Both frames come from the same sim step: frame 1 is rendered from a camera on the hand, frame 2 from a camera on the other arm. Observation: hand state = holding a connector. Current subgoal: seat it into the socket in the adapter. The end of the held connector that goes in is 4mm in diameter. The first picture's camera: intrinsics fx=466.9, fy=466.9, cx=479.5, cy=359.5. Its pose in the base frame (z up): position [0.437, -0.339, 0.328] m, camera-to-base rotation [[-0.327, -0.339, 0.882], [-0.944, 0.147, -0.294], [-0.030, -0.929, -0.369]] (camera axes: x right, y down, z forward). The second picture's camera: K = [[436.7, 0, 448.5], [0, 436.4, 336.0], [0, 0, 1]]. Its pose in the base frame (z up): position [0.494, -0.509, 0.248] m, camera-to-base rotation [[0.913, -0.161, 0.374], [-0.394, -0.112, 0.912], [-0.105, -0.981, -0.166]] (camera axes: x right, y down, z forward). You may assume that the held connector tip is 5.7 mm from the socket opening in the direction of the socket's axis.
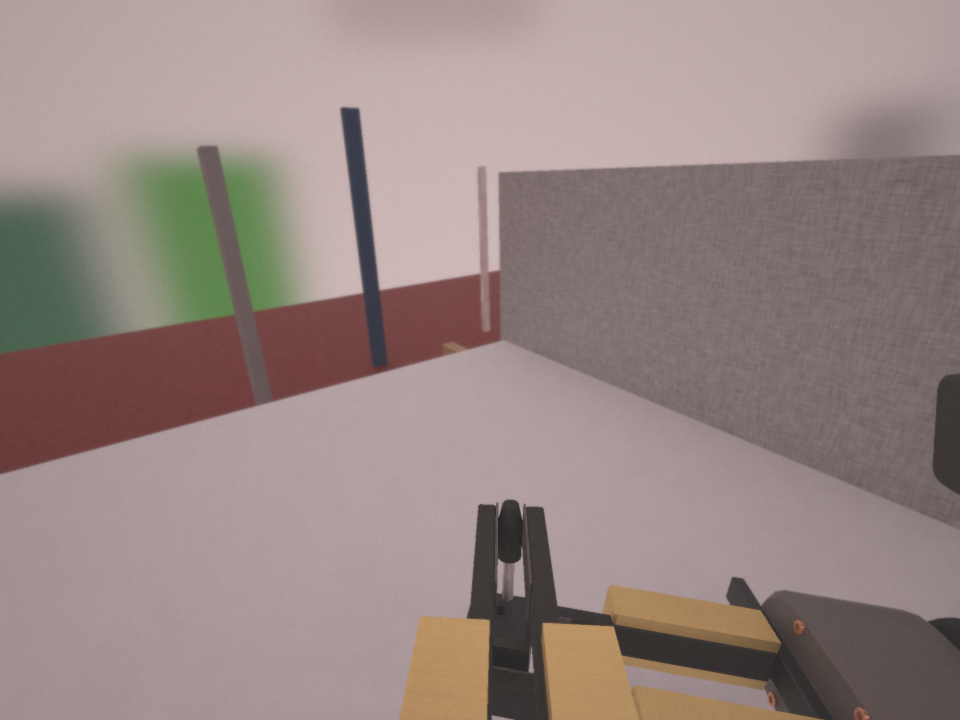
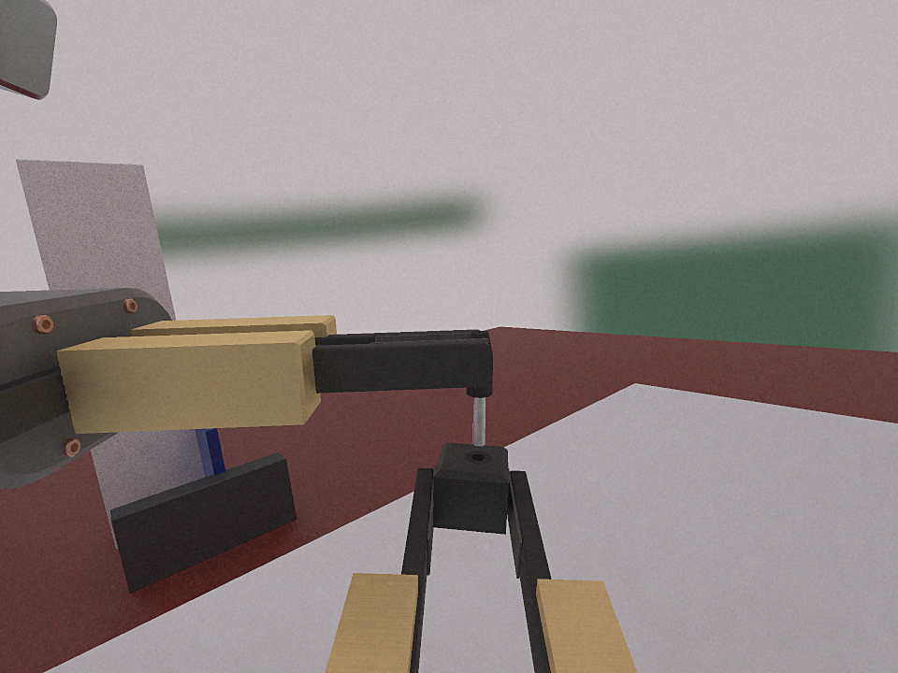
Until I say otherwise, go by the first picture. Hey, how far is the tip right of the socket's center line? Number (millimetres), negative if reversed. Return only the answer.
+2.6
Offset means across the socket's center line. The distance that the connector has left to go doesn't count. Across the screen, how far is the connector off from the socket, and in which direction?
2.6 mm to the right
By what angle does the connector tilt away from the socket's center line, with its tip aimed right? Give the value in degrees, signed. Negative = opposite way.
+1
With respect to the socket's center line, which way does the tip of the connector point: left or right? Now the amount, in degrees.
right, 1 degree
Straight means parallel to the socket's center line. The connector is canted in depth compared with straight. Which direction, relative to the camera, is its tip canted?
Away from the camera
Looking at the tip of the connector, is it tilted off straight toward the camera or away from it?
Away
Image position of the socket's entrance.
(499, 610)
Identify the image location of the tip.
(507, 597)
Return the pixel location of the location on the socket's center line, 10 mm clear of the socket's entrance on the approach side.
(500, 586)
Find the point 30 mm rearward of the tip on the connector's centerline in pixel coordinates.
(510, 525)
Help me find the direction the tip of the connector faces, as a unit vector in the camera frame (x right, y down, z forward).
[-0.01, 0.96, 0.28]
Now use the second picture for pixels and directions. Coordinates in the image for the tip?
(479, 445)
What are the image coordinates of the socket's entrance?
(478, 457)
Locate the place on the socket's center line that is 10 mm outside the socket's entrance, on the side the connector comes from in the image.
(479, 430)
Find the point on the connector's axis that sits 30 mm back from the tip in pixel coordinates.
(479, 357)
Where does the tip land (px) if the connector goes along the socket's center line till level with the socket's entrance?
(478, 461)
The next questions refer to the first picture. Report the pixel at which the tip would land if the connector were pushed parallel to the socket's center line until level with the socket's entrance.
(507, 611)
